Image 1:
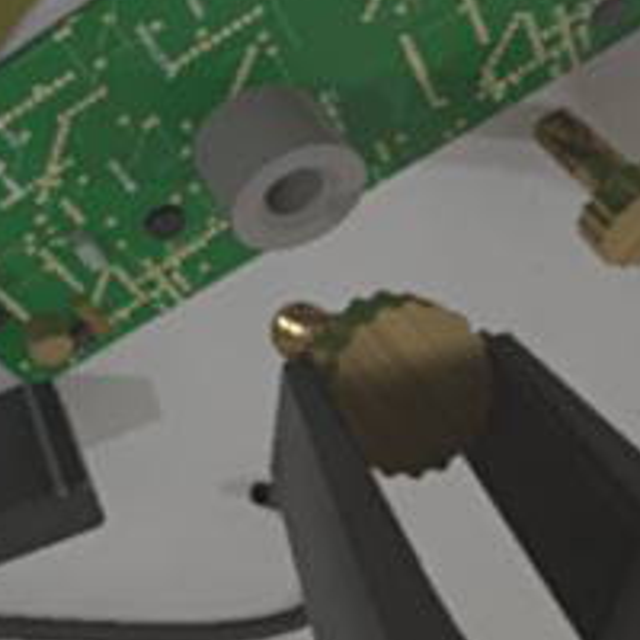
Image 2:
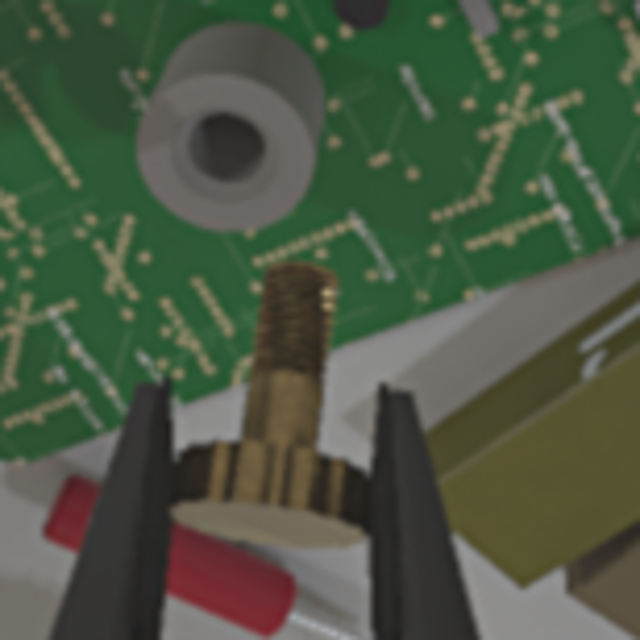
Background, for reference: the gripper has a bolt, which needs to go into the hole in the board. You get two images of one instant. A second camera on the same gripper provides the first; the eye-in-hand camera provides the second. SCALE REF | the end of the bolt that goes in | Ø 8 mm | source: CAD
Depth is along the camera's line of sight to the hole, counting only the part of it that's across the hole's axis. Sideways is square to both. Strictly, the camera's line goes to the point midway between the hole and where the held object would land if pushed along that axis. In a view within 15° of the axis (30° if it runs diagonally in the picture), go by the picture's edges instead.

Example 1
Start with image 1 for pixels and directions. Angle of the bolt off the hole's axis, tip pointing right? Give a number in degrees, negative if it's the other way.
-17

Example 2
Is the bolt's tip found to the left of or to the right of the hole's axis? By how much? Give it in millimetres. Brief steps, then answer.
Tip at (297, 330), hole at (299, 200)
Gap along the axis ≈ 22.8 mm
Pushed straight in, it lands at (225, 212)
Its miss has a component of 68.4 px left
Scale that way ≈ 6.96 px/mm
Offset = 68.4 / 6.96 = 9.8 mm
So: 9.8 mm left

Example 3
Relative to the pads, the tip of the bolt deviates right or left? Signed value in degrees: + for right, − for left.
-6

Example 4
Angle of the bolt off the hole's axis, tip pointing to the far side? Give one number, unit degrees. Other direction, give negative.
31
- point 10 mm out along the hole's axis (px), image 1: (332, 247)
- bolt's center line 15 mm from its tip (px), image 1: (358, 362)
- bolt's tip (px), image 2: (301, 274)
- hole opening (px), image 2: (224, 155)
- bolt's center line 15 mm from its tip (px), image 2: (282, 415)
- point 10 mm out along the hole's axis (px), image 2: (210, 197)
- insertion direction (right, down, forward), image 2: [0.10, -0.50, 0.86]
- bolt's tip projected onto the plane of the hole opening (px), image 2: (322, 168)

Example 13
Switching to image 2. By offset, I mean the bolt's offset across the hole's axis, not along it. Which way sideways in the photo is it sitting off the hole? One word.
right
